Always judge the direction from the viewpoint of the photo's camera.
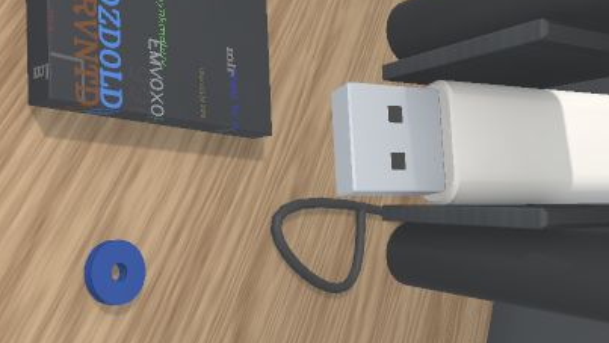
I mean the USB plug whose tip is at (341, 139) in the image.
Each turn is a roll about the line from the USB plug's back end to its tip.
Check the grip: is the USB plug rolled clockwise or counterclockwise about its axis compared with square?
Counterclockwise
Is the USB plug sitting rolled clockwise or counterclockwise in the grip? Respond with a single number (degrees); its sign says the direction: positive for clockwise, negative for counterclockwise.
-6
